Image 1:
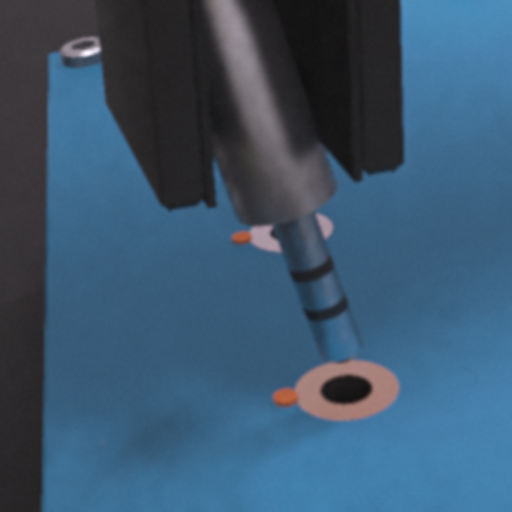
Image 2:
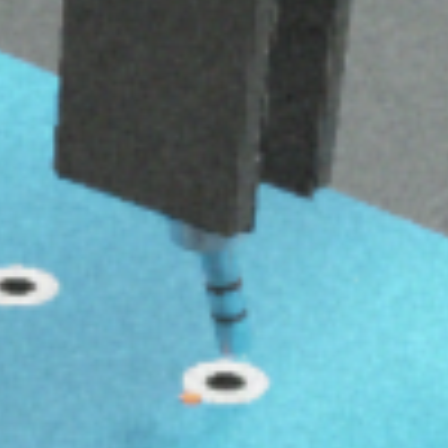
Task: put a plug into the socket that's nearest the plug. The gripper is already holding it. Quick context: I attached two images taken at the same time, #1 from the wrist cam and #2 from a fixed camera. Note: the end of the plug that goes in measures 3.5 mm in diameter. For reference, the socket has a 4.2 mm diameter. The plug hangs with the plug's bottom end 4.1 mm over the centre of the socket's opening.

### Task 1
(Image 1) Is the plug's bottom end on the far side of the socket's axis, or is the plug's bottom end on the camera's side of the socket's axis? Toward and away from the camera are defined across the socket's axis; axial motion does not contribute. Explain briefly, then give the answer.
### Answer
Image 1: tip at [343, 354], socket at [346, 389]
Image 2: tip at [236, 350], socket at [225, 382]
Let g be the gap along the axis, d the offset away from image 1's camera, and s the offset to the right in image 1
s ≈ 0.2 mm
In image 1 it looks 2.7 mm out along the axis: 0.83 g + 0.56 d = 2.7
In image 2 it looks 1.1 mm across the axis (right is positive): -0.67 d + 0.74 s = 1.1
Solving: g = 4.2 mm, d = -1.4 mm
Answer: Camera's side
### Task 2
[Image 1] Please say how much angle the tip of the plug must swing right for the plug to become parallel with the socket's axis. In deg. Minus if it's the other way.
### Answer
-11
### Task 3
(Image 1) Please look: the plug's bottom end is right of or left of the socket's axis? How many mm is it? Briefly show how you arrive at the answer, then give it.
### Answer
Tip at [343, 354], socket at [346, 389]
Gap along the axis ≈ 4.1 mm
Pushed straight in, it lands at [350, 399]
Its miss has a component of 2.6 px right
Scale that way ≈ 12.59 px/mm
Offset = 2.6 / 12.59 = 0.2 mm
Answer: 0.2 mm right
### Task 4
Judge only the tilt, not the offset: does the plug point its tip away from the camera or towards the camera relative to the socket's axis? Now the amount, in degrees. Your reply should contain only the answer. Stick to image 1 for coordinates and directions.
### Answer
3° towards
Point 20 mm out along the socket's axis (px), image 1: [313, 167]
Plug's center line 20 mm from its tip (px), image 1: [260, 130]
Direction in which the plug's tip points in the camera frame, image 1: [0.36, 0.90, 0.23]
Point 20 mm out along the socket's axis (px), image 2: [227, 199]
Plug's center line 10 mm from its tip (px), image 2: [219, 264]
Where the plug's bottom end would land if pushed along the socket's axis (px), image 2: [236, 387]
